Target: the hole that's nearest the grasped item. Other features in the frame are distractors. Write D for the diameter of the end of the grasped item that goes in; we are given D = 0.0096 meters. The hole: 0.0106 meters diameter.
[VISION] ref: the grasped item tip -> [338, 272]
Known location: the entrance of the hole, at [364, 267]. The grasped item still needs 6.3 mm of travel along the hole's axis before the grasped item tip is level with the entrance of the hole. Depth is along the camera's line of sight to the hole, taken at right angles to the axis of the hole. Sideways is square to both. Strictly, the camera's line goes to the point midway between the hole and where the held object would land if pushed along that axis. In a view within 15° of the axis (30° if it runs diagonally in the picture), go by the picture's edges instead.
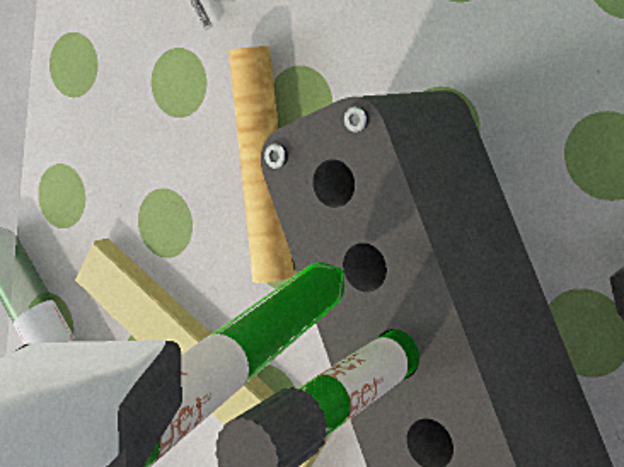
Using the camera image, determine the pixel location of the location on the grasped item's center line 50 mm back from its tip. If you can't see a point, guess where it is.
[216, 368]
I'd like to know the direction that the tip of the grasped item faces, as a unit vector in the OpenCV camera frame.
[0.34, -0.08, 0.94]
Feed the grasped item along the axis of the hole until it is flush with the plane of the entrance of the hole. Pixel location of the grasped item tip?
[352, 266]
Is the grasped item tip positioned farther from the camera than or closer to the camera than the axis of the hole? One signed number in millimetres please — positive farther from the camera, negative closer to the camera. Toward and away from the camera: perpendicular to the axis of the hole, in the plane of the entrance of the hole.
2.6
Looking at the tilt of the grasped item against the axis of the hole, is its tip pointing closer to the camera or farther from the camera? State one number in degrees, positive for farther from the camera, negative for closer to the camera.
4.1
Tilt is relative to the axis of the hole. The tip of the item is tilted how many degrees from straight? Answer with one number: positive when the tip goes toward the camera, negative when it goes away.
-4.1°
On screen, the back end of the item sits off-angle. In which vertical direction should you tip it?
Up
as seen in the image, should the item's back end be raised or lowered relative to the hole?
it should be raised.
